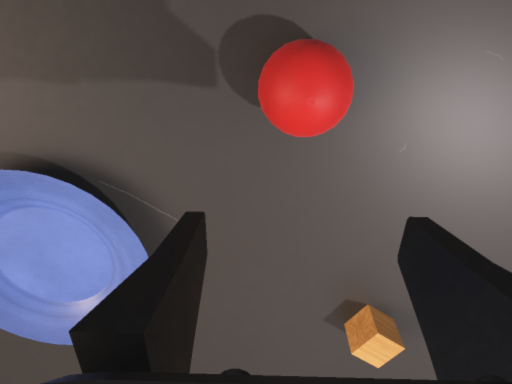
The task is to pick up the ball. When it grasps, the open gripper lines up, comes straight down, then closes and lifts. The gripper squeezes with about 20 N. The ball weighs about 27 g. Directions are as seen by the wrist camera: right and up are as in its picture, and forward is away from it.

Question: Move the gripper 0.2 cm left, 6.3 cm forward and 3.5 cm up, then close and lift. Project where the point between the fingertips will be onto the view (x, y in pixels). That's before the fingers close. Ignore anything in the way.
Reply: (281, 149)

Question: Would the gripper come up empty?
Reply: Yes

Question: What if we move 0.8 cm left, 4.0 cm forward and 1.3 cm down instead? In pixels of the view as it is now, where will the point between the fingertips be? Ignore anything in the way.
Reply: (272, 254)

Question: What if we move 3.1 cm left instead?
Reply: (204, 235)

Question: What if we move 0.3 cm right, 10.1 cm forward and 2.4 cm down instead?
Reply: (285, 254)

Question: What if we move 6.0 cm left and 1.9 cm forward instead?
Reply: (133, 229)
